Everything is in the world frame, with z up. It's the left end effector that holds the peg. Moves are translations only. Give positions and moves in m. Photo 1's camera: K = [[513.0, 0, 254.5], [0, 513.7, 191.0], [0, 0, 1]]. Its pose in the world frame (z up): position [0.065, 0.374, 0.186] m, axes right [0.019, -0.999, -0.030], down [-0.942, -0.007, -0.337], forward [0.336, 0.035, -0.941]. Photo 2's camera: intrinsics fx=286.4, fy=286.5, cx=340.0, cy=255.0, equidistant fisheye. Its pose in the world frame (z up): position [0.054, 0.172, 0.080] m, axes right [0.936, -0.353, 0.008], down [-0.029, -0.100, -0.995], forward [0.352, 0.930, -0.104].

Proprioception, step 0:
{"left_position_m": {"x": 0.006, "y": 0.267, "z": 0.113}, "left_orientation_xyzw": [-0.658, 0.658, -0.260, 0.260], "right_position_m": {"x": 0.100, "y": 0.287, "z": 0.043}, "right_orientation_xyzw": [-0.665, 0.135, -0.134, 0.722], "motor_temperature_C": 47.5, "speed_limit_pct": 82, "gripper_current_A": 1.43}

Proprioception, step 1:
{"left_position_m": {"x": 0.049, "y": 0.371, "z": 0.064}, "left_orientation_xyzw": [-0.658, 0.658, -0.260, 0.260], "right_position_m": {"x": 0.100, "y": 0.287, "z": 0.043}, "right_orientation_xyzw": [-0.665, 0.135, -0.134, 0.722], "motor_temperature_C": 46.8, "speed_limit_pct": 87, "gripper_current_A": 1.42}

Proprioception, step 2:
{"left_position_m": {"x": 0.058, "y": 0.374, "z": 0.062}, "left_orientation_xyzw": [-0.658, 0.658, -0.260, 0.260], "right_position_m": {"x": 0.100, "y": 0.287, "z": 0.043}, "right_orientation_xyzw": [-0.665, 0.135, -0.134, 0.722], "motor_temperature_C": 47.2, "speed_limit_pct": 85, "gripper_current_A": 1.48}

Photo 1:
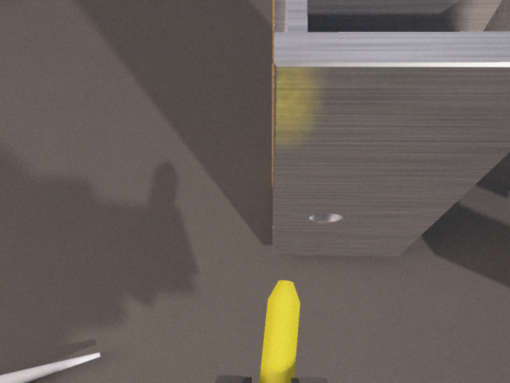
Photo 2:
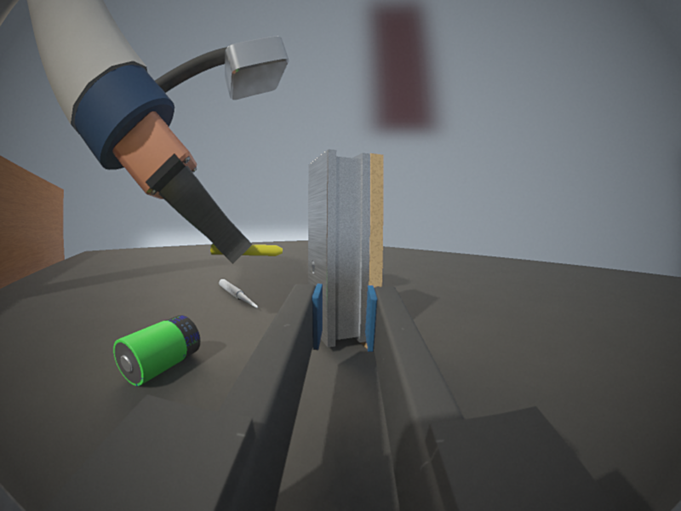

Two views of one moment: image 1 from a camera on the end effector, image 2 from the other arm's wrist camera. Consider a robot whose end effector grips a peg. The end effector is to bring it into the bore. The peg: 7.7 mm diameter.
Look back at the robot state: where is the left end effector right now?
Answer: {"x": 0.058, "y": 0.374, "z": 0.062}
